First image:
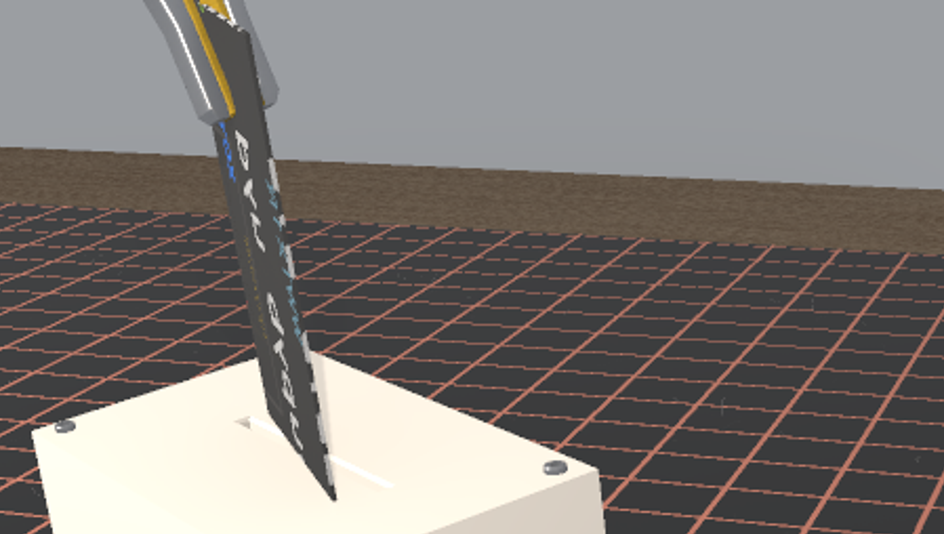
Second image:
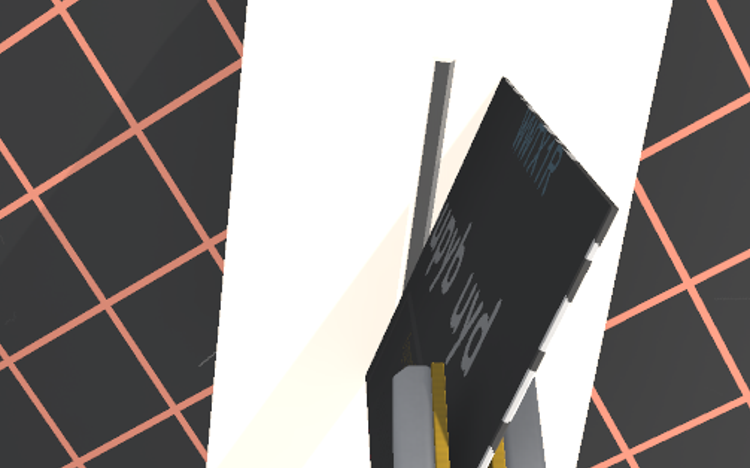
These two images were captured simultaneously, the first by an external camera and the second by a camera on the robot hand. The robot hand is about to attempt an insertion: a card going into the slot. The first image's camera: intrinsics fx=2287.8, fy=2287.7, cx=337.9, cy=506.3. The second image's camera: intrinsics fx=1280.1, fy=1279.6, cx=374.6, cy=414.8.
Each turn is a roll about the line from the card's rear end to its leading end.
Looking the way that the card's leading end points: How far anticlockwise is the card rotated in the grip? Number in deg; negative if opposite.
-23

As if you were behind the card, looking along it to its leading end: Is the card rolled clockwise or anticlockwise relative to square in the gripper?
Clockwise

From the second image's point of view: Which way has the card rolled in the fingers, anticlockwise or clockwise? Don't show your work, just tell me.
Clockwise
